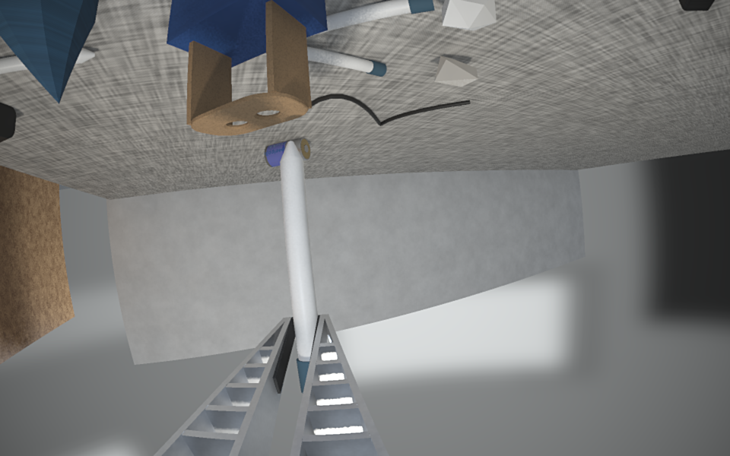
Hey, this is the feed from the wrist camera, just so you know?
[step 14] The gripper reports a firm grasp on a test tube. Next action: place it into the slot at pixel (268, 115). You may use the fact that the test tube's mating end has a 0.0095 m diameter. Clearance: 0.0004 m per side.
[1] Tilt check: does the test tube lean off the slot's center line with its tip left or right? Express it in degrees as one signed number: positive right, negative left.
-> 2
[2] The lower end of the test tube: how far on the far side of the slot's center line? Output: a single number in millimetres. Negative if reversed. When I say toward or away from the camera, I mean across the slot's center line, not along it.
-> -5
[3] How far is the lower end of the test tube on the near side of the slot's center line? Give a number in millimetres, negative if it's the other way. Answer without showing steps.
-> 5
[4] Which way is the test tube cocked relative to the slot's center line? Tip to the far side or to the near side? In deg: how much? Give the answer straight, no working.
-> Far side, 9 degrees
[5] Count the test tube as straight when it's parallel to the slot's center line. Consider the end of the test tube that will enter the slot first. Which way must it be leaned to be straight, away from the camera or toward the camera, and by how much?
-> Toward the camera, 9°
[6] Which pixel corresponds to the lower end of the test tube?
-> (290, 142)
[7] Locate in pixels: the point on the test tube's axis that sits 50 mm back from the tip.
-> (299, 265)
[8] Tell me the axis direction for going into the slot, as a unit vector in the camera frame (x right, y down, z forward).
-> [-0.11, -0.99, -0.04]
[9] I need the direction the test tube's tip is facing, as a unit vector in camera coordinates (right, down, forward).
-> [-0.11, -0.99, 0.12]
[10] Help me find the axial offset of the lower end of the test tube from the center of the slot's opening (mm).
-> 14 mm
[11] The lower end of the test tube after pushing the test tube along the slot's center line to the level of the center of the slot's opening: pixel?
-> (288, 109)
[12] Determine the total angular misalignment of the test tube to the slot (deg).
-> 9 degrees
